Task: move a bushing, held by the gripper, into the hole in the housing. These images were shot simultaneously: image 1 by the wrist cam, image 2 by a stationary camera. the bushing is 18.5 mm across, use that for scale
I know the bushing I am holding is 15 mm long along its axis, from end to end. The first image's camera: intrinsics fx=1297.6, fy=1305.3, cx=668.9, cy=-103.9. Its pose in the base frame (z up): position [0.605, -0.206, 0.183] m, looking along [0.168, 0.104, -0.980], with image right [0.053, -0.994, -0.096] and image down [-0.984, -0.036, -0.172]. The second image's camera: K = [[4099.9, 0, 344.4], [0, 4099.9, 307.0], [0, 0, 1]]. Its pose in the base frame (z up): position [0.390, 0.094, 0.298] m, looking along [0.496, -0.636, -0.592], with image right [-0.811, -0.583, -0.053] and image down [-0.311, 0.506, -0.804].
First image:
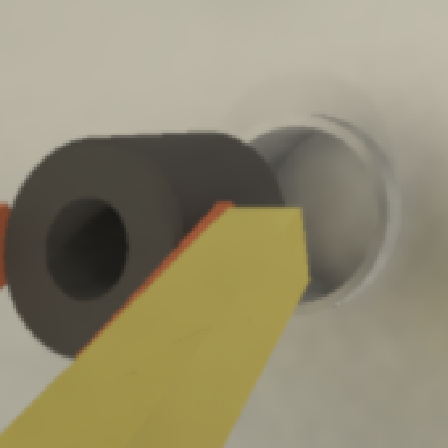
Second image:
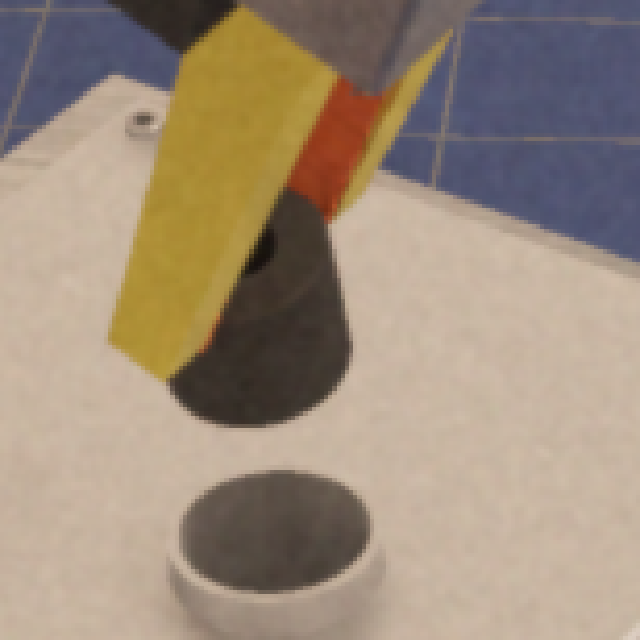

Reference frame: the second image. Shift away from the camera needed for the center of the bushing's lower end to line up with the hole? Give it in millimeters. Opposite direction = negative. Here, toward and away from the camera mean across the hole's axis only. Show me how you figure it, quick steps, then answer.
The second image: leading end at (258, 356), hole at (274, 530)
The first image: leading end at (202, 229), hole at (293, 214)
Let g be the gap along the axis, d the offset away from the second image's camera, and s the offset to the right in the second image
s ≈ -0.2 mm
In the second image it looks 16.9 mm out along the axis: 0.77 g + 0.63 d = 16.9
In the first image it looks 8.3 mm out along the axis: 0.37 g - 0.83 d - 0.42 s = 8.3
Solving: g = 22.0 mm, d = -0.1 mm
Answer: 0.1

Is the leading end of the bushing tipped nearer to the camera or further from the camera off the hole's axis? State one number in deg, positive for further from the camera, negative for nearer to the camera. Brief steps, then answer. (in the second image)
Leading end at (258, 356)
10 mm back along its center line: (242, 286)
If it were straight, that would be at (251, 273)
The difference has a component of 11.0 px nearer to the camera
At about 6.15 px/mm, that's 11.0 / 6.15 = 1.8 mm
Its rear end leans asin(1.8 / 10) = 10° that way, so its leading end points further from the camera
Answer: 10

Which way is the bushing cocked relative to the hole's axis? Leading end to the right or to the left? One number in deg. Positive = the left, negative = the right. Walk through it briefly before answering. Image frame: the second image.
Leading end at (258, 356)
10 mm back along its center line: (242, 286)
If it were straight, that would be at (251, 273)
The difference has a component of 10.1 px to the left
At about 10.52 px/mm, that's 10.1 / 10.52 = 1.0 mm
Its rear end leans asin(1.0 / 10) = 6° that way, so its leading end points to the right
Answer: -6

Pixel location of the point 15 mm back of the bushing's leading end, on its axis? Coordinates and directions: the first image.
(90, 247)

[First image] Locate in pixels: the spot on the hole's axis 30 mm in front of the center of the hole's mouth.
(165, 236)

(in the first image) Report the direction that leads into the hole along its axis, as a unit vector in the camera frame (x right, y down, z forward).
[0.10, 0.17, 0.98]

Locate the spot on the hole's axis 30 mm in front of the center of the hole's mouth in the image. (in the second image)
(254, 288)

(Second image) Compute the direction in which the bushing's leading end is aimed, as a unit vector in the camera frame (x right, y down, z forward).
[0.14, 0.68, 0.73]

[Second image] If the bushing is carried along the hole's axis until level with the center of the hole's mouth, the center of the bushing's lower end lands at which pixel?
(272, 532)

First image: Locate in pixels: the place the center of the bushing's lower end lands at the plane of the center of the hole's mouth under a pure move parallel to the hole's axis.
(290, 214)
